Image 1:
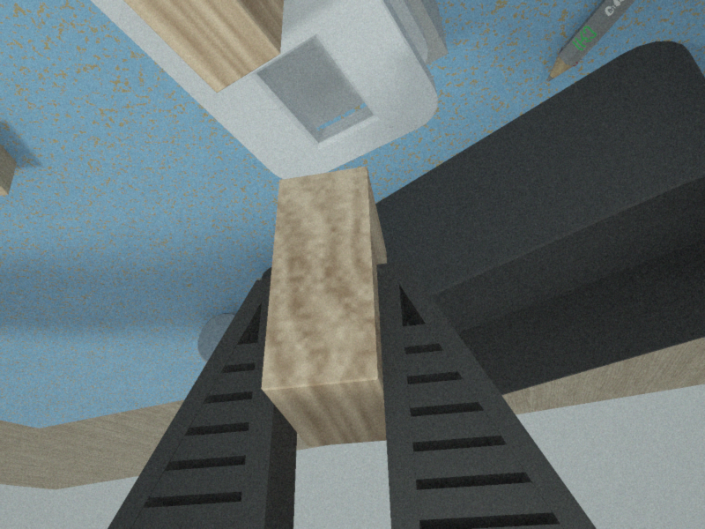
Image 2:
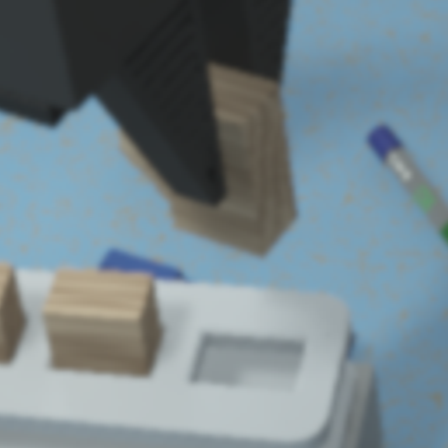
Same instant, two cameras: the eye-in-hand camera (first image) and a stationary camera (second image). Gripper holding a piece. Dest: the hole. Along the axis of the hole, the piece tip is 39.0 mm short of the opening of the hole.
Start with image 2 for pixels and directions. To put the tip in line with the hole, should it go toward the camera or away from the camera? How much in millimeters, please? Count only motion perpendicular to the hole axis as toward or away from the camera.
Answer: Toward, 4.7 mm
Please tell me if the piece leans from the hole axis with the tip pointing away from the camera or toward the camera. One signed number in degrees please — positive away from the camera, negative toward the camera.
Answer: -1
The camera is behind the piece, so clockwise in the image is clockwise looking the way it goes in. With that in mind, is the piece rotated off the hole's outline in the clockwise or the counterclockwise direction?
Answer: It's rotated off in the clockwise direction.
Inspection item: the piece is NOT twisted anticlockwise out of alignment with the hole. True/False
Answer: True
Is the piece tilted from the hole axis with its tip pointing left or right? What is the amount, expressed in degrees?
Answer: Right, 2°
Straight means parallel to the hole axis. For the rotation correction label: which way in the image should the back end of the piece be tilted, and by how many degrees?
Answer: Right, 2°
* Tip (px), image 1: [337, 217]
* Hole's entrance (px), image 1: [317, 98]
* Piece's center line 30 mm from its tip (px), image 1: [337, 363]
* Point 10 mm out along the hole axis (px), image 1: [317, 126]
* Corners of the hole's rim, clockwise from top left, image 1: [255, 76], [316, 39], [374, 118], [318, 146]
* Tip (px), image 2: [236, 223]
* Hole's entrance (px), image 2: [248, 358]
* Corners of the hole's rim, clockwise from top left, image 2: [204, 329], [306, 338], [294, 388], [190, 379]
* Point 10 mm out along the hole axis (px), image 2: [245, 329]
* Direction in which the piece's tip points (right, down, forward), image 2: [0.20, 0.72, 0.67]
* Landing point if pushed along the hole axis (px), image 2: [250, 344]
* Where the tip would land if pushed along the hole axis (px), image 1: [333, 87]
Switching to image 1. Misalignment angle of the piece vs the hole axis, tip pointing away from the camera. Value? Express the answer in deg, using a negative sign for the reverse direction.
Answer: 2
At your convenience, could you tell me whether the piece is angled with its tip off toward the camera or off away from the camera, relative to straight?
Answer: Away
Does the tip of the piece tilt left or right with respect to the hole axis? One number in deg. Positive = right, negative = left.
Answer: 1
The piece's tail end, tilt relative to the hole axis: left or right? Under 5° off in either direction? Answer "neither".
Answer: neither
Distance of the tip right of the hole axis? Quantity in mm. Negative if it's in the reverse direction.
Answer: 3.7
